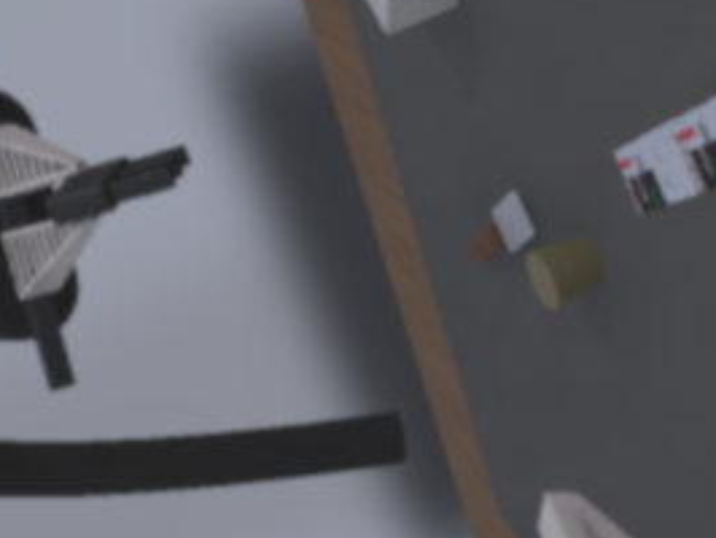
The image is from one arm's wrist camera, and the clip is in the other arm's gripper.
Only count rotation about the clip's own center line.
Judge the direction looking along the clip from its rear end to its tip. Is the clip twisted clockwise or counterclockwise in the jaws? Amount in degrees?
Clockwise, 19°
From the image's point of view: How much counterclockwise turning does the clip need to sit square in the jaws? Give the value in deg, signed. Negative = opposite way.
-19
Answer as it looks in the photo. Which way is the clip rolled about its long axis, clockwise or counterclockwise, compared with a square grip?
Counterclockwise
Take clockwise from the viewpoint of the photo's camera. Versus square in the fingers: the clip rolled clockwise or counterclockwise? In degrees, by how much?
Counterclockwise, 19°
